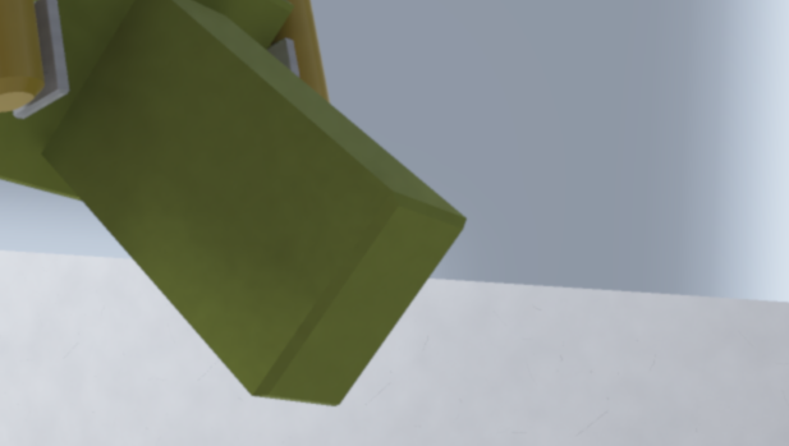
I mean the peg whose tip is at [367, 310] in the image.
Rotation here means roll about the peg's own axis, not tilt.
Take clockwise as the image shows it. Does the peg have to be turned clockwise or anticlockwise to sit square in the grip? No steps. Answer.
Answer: Anticlockwise
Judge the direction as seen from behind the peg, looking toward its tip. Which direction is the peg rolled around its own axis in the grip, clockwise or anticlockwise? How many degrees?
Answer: Anticlockwise, 11 deg
